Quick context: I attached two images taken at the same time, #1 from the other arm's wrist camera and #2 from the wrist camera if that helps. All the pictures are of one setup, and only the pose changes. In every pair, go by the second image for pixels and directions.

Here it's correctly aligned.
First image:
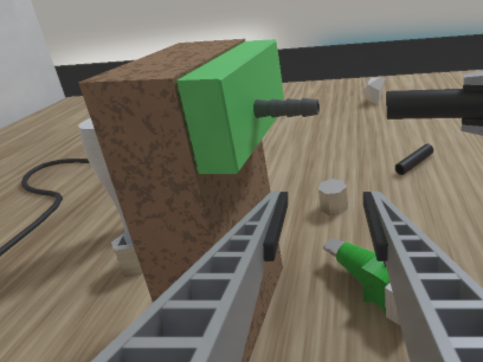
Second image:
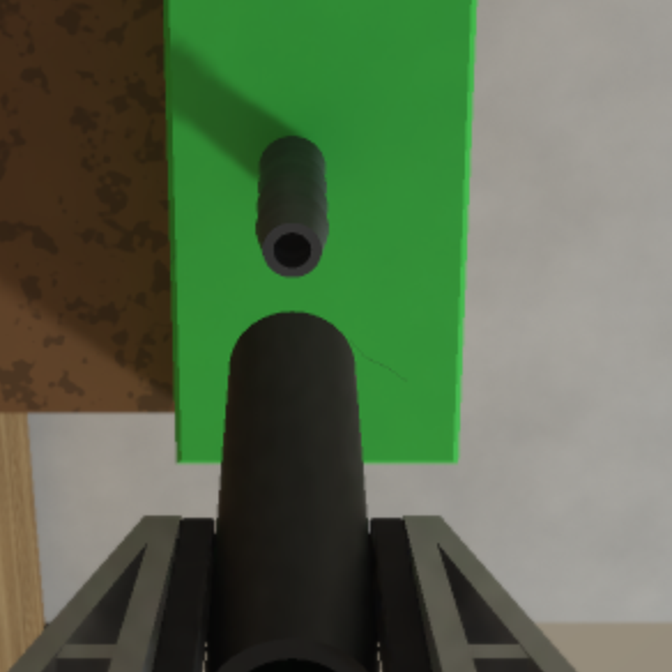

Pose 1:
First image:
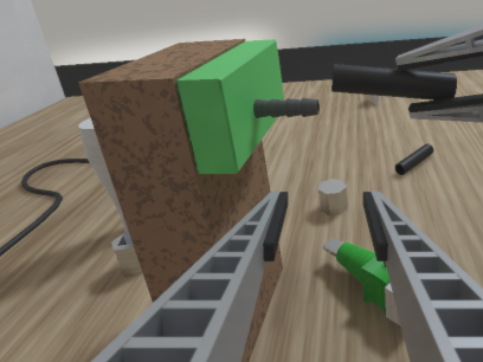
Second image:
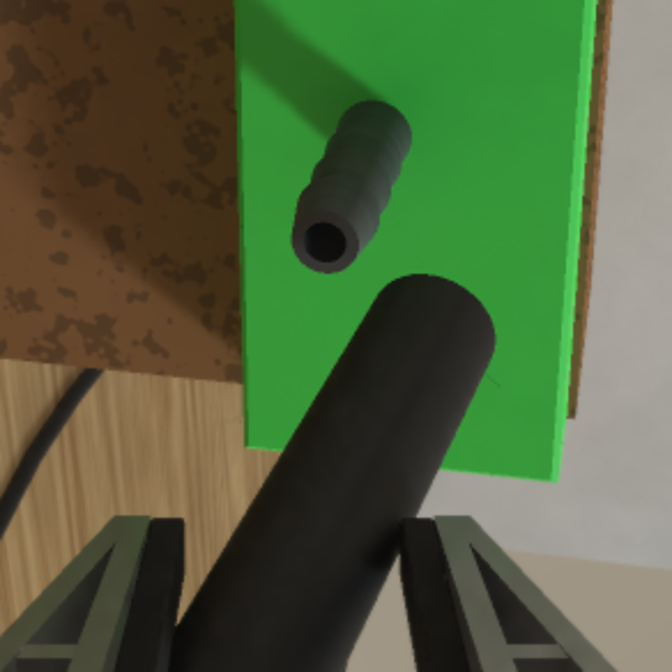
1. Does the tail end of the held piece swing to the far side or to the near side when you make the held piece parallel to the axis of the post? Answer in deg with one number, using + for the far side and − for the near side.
-9.1
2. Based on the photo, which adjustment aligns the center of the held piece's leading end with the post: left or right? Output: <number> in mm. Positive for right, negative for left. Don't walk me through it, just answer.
-11.5
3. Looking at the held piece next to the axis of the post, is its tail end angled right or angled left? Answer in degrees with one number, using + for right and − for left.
-6.7
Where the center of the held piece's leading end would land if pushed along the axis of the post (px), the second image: (443, 295)
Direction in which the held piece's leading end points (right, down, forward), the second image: [0.36, -0.49, 0.79]
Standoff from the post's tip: 6.2 mm

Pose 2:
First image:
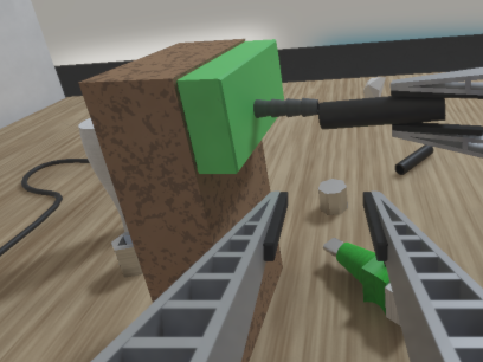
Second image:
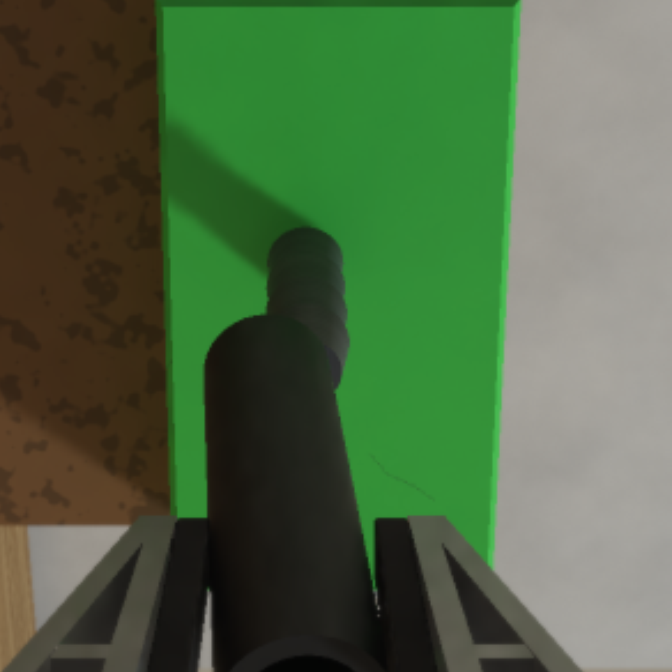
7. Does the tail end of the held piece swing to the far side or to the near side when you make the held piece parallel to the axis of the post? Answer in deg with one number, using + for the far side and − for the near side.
0.1
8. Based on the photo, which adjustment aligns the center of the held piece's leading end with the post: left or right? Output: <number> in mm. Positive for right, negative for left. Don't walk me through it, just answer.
3.6
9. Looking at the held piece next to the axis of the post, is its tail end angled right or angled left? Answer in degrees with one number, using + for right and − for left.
3.7
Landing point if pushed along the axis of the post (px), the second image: (266, 365)
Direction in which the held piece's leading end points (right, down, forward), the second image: [-0.06, -0.35, 0.94]
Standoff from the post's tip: 1.1 mm

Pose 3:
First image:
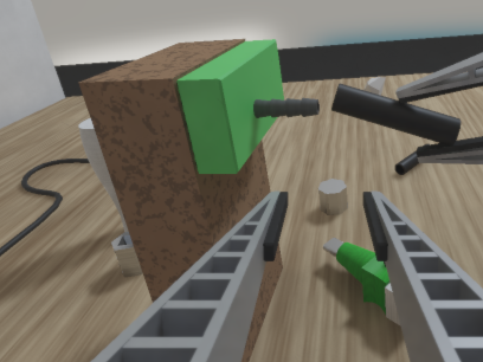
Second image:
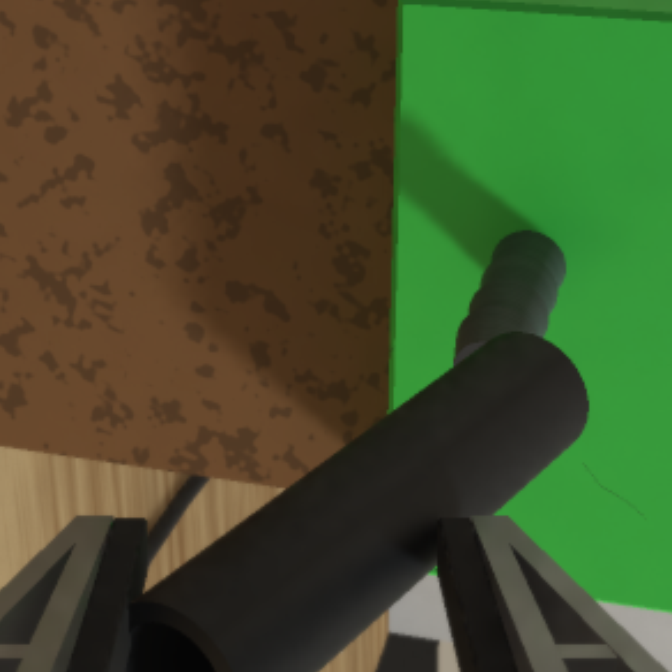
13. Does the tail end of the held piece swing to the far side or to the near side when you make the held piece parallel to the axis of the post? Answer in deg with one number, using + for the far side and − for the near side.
-5.6
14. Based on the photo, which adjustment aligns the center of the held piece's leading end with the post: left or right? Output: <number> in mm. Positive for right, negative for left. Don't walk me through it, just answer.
-4.2
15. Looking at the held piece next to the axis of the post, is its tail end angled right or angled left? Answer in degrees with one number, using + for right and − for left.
-18.7
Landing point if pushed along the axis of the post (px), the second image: (543, 353)
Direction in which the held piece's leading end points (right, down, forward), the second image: [0.58, -0.30, 0.76]
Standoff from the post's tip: 7.8 mm

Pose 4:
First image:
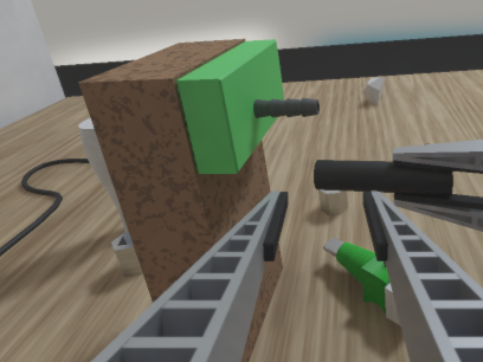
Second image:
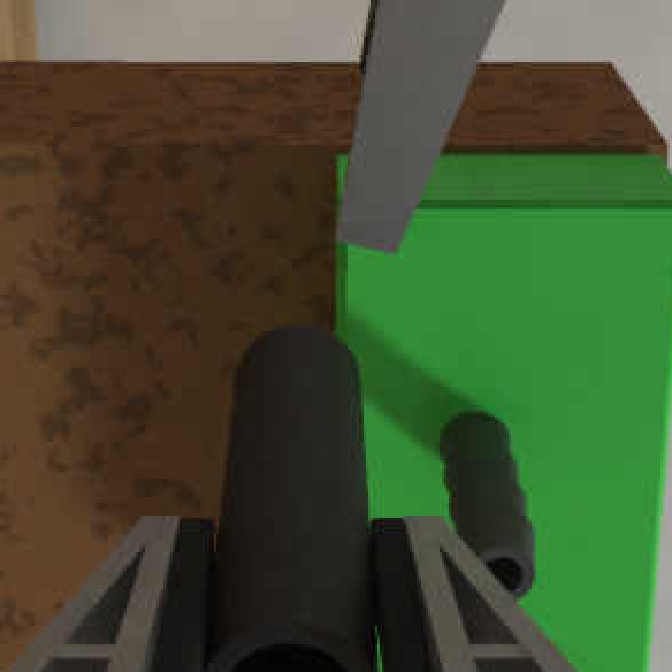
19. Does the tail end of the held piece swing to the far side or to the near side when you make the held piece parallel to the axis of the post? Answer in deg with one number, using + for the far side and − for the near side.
1.9
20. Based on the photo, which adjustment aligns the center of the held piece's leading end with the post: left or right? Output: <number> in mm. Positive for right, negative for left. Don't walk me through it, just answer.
16.3
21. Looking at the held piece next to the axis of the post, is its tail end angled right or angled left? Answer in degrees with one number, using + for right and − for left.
-0.3
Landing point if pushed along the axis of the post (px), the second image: (298, 373)
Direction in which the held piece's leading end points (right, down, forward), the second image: [0.01, -0.31, 0.95]
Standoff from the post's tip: 1.5 mm

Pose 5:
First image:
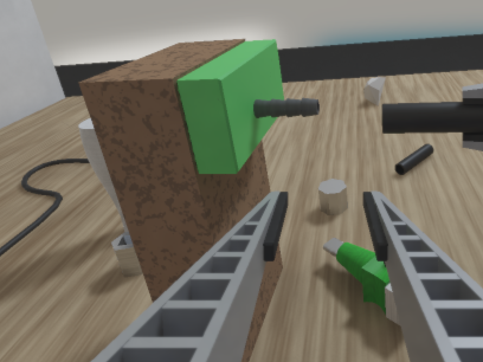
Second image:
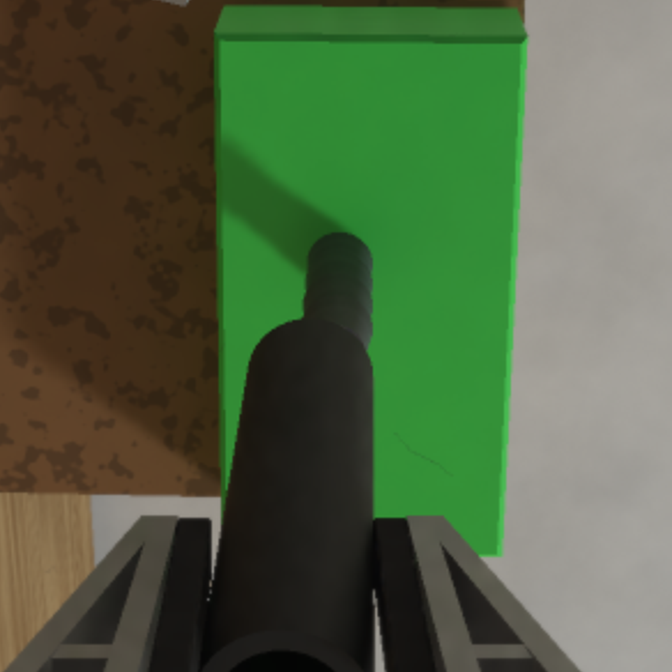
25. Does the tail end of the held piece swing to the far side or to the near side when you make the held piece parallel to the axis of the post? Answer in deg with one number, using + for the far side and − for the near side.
0.0
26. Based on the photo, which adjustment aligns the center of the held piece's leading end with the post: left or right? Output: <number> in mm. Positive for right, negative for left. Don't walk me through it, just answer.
2.3
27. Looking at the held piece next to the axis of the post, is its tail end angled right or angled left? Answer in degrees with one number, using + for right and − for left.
0.0
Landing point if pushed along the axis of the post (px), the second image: (318, 268)
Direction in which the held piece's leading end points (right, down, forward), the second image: [0.04, -0.33, 0.94]
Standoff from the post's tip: 25.9 mm
